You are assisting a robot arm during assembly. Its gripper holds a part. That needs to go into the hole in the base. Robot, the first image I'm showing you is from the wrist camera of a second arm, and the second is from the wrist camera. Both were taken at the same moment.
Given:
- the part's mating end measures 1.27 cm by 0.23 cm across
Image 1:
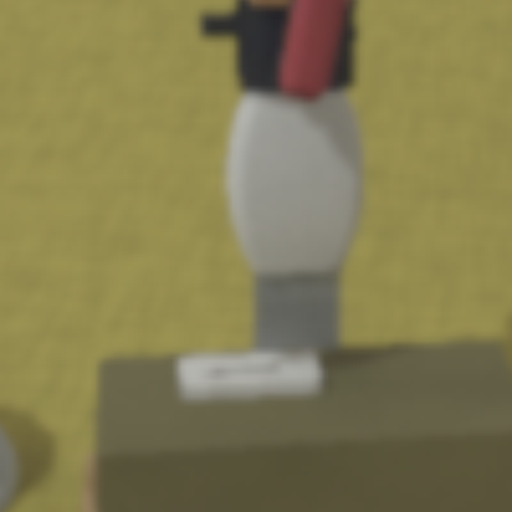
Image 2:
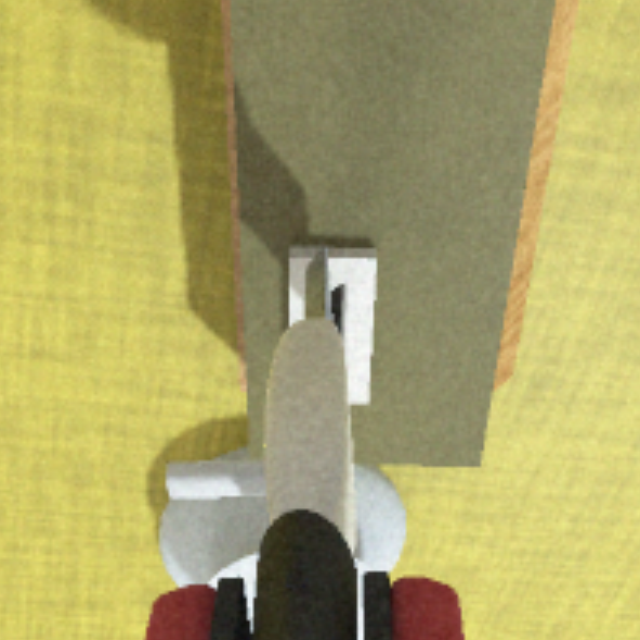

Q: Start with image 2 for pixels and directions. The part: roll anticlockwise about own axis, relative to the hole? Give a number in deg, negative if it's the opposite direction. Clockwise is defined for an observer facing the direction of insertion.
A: 5
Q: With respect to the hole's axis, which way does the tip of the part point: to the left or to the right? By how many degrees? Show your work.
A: Tip at (320, 295)
30 mm back along its center line: (311, 494)
If it were straight, that would be at (311, 494)
The difference has a component of 0.0 px to the right
At about 11.44 px/mm, that's 0.0 / 11.44 = 0.0 mm
Its rear end leans asin(0.0 / 30) = 0° that way
So: 0°
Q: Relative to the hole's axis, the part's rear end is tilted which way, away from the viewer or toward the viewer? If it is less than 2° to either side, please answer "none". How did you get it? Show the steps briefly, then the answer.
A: Tip at (320, 295)
30 mm back along its center line: (311, 494)
If it were straight, that would be at (311, 494)
The difference has a component of 0.0 px toward the viewer
At about 8.23 px/mm, that's 0.0 / 8.23 = 0.0 mm
Its rear end leans asin(0.0 / 30) = 0° that way
So: none
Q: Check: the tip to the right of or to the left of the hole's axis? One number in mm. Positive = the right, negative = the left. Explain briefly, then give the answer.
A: Tip at (320, 295), hole at (330, 334)
Gap along the axis ≈ 2.5 mm
Pushed straight in, it lands at (320, 282)
Its miss has a component of 12.1 px to the left
Scale that way ≈ 9.1 px/mm
Offset = 12.1 / 9.1 = 1.3 mm
So: -1.3
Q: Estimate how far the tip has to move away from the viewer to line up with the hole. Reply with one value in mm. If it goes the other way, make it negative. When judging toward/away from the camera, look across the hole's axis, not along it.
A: 6.7
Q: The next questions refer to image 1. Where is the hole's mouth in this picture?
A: (249, 368)
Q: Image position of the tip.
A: (296, 347)
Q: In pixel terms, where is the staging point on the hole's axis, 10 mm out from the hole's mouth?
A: (249, 305)
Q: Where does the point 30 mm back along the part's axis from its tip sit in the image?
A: (296, 154)
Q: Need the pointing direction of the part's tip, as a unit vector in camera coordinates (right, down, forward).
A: [-0.06, 0.94, 0.35]
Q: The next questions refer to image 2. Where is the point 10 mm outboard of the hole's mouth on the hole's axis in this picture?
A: (329, 391)
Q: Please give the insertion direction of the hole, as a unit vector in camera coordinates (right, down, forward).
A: [0.04, -0.72, 0.69]
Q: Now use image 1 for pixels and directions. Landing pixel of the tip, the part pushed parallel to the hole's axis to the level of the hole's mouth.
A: (296, 362)
